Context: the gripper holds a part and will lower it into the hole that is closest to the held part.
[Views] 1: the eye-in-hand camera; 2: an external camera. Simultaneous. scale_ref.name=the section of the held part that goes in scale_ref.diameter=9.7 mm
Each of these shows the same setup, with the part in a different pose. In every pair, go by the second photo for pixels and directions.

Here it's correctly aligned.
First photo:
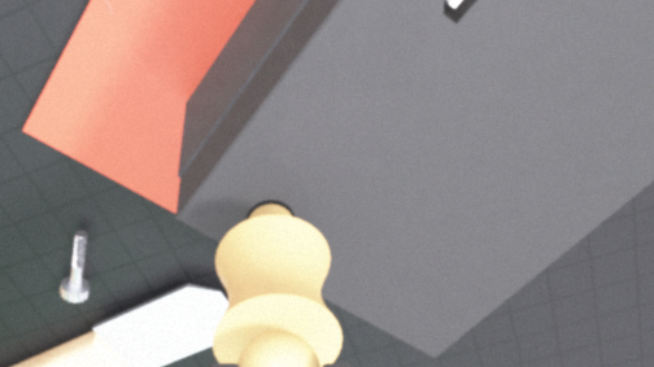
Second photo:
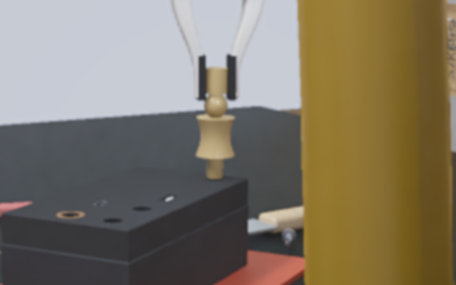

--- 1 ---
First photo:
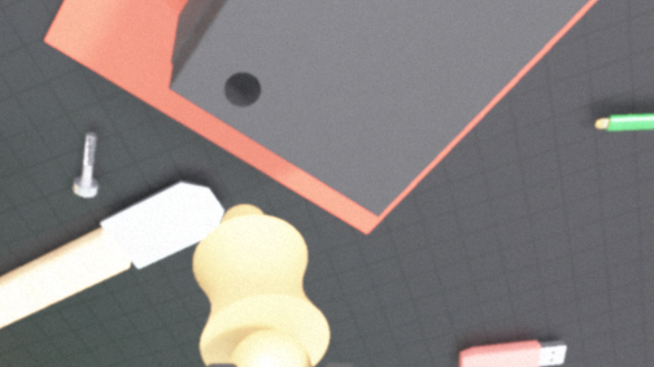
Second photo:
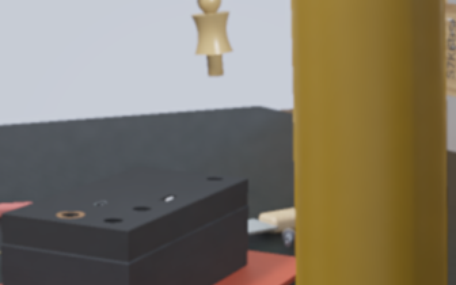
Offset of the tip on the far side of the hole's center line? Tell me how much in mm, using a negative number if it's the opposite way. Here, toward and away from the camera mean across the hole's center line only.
+0.1
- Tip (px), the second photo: (216, 75)
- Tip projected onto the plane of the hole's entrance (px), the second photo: (214, 178)
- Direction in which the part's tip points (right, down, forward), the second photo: [0.09, 0.97, 0.22]
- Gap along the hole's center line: 63.7 mm

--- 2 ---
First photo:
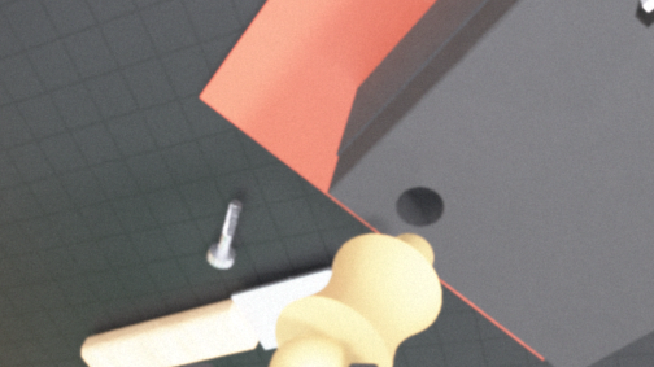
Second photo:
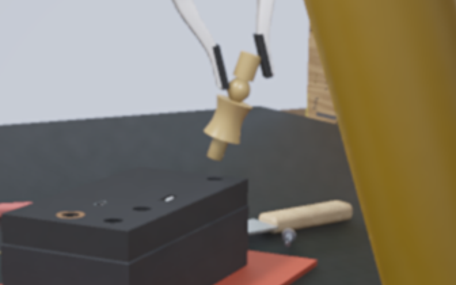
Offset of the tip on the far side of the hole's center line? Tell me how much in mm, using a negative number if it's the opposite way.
+3.5
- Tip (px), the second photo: (214, 158)
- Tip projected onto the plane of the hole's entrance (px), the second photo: (214, 177)
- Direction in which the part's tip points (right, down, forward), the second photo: [-0.33, 0.92, 0.20]
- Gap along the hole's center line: 12.3 mm

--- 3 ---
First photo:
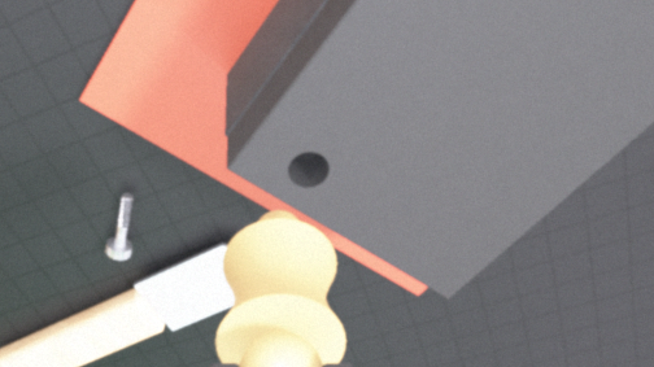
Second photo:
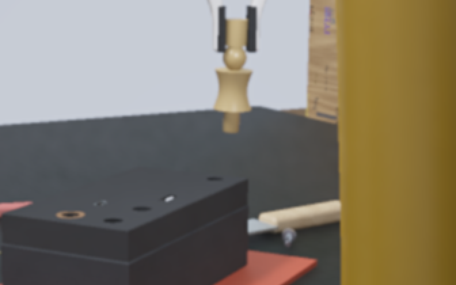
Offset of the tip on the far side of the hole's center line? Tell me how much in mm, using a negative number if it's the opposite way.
-2.5
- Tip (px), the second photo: (230, 131)
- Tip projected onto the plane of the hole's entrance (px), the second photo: (230, 179)
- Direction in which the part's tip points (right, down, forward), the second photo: [-0.05, 0.97, 0.24]
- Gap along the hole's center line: 30.2 mm

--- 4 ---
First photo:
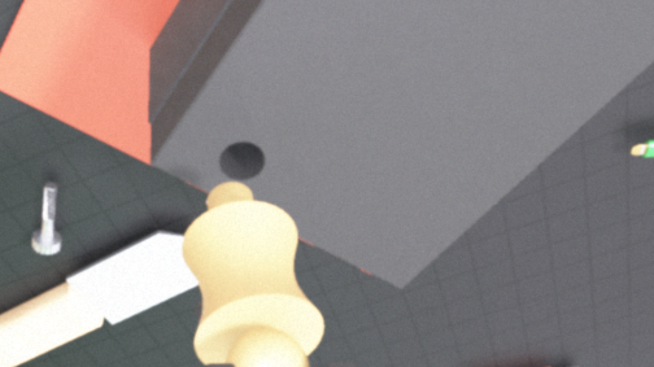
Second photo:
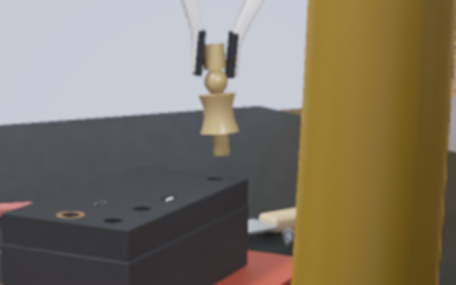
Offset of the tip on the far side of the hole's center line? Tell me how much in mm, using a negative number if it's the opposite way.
-0.7
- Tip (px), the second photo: (221, 154)
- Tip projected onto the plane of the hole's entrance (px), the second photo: (221, 179)
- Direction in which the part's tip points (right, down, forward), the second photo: [0.08, 0.98, 0.15]
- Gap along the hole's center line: 15.1 mm

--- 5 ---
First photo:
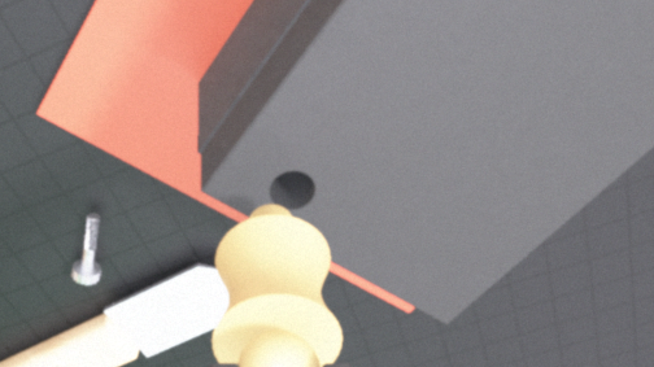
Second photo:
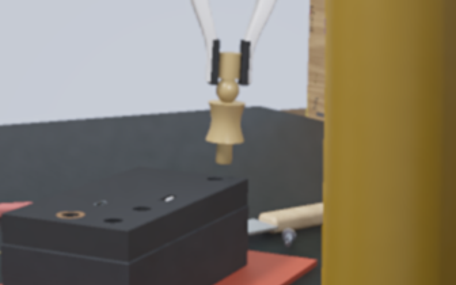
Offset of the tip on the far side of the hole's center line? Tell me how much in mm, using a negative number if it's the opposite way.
+2.3
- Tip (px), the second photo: (223, 162)
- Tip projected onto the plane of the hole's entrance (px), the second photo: (223, 178)
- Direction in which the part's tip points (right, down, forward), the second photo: [-0.05, 0.98, 0.21]
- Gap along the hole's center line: 9.7 mm
